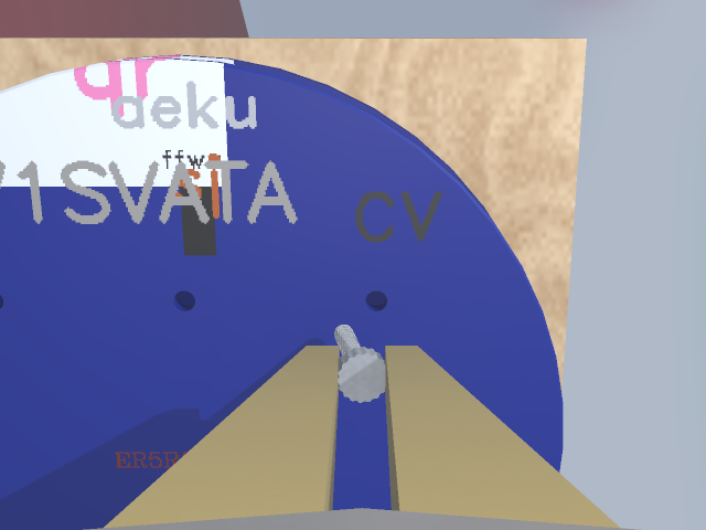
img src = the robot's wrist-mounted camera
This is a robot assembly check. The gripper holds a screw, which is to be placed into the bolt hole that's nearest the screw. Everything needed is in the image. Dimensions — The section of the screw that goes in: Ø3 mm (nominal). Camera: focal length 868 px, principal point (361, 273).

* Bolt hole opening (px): (376, 301)
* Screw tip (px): (343, 333)
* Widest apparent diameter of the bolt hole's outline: 22 px
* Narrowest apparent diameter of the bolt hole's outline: 20 px
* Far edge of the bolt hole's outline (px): (376, 311)
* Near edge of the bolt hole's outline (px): (376, 290)
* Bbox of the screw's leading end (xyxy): [333, 323, 353, 342]
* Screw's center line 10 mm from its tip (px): (354, 356)
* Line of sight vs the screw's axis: 22°
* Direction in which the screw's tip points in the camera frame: [-0.17, -0.27, 0.95]
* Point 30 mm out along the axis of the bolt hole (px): (380, 377)
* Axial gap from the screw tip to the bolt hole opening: 3.3 mm
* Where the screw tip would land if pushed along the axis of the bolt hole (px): (343, 325)

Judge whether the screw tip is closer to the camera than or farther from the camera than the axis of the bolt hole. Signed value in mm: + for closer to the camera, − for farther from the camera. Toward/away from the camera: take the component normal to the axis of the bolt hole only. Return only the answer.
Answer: -4.1

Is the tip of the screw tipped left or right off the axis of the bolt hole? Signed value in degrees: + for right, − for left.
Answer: -10

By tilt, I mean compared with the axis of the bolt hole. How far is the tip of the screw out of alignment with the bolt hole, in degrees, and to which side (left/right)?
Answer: 10 degrees, left

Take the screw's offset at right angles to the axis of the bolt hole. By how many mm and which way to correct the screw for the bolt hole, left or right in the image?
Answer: 5.1 mm right

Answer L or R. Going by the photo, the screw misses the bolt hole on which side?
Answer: L
